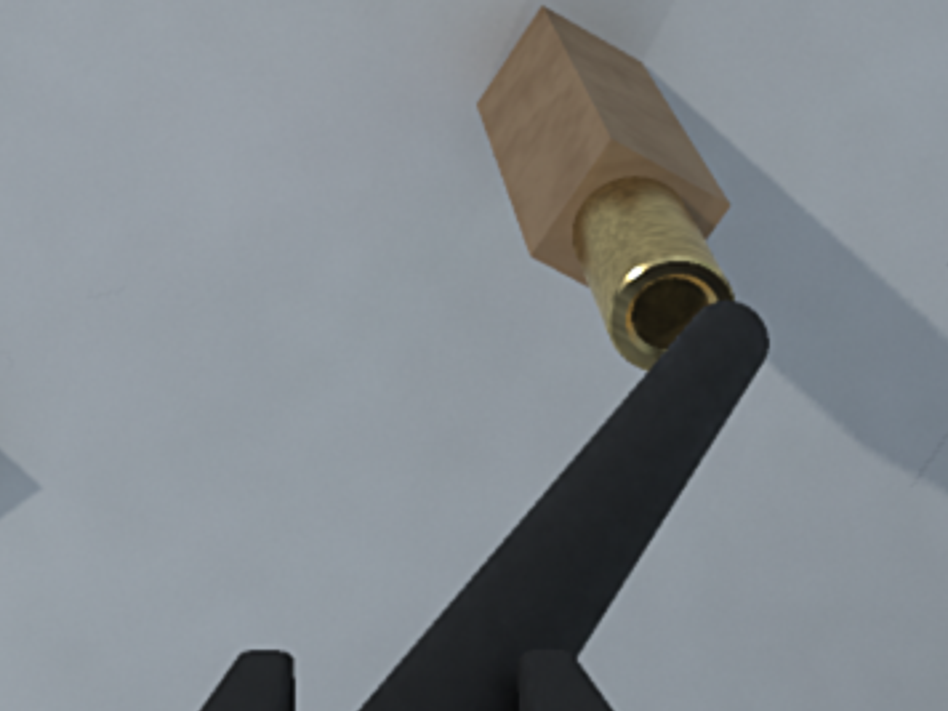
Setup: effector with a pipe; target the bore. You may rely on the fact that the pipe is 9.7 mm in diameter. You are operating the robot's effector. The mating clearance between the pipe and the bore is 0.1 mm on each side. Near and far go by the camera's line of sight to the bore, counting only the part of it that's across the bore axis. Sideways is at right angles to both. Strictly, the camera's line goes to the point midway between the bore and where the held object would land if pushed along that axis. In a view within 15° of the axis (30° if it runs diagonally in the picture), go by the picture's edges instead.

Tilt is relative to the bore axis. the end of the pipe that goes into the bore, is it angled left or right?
right

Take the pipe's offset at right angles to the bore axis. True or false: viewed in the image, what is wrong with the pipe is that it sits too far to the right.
True

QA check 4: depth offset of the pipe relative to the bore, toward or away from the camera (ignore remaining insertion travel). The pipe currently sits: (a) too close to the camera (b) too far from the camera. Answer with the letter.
b

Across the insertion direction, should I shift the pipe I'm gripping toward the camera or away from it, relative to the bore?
I should shift it toward the camera.

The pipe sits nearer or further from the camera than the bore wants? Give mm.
Further, 3.5 mm.

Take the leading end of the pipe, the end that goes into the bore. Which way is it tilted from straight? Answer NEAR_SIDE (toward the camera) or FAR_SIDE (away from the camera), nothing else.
FAR_SIDE

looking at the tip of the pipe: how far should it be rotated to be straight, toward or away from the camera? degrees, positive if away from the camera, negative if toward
-25.4°
